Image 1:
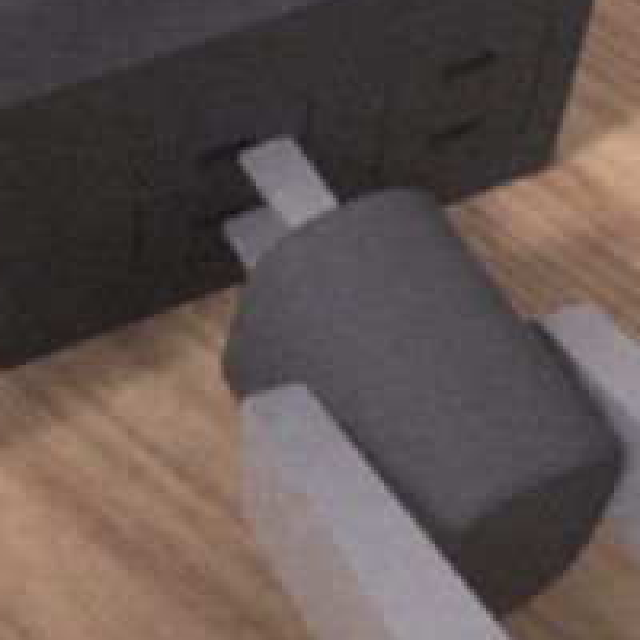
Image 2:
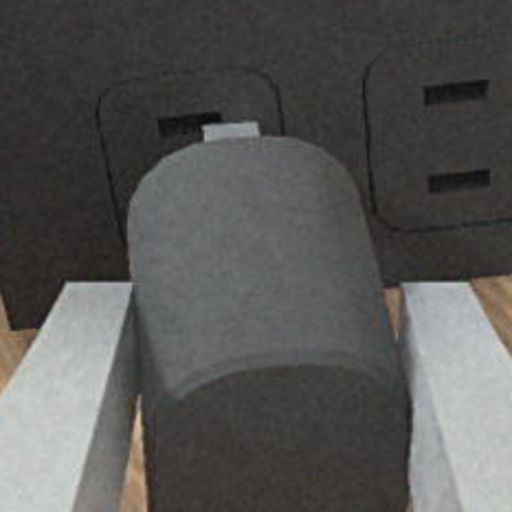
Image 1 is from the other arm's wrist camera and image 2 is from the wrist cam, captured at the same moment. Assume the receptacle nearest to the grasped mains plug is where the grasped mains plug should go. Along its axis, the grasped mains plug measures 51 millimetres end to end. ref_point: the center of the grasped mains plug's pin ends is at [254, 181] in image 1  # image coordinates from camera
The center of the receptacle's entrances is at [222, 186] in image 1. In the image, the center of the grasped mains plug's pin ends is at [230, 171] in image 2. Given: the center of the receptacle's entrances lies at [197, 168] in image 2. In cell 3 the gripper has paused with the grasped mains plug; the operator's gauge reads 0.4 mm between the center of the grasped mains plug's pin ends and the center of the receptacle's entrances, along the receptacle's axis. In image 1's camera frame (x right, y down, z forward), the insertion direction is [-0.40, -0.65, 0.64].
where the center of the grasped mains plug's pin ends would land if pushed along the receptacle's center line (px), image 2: [230, 170]
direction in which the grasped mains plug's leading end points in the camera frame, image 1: [-0.46, -0.64, 0.62]
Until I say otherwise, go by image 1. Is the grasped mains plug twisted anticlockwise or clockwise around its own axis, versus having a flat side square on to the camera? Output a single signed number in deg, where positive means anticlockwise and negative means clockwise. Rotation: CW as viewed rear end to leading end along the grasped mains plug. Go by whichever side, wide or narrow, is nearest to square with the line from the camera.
-29
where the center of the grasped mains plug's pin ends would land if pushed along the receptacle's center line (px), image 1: [253, 179]
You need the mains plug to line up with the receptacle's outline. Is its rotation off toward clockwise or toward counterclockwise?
It's off toward clockwise.
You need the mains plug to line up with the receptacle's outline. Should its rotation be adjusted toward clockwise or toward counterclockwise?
It should be adjusted toward counterclockwise.
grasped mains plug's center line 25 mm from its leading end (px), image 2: [252, 306]
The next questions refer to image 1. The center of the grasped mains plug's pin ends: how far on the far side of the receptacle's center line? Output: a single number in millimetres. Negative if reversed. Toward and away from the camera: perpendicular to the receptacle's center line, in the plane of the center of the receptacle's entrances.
+2.1
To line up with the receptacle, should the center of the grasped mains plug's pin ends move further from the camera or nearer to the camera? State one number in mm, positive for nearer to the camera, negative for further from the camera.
+2.1
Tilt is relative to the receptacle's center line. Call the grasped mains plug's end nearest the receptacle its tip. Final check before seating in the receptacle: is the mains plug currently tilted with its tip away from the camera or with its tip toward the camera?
It is tilted with its tip 2° toward the camera.
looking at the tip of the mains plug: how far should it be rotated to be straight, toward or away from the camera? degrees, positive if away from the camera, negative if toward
+2°
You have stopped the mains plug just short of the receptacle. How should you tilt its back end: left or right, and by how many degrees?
Left, 3°
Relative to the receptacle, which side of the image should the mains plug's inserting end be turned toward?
Right
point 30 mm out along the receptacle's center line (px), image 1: [347, 402]
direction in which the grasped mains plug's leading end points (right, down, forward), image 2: [-0.09, -0.65, 0.75]
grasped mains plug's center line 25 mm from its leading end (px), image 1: [370, 354]
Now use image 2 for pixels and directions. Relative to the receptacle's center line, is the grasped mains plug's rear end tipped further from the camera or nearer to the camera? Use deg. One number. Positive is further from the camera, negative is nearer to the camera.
0
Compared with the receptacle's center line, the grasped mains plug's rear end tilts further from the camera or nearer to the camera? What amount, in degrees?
0°
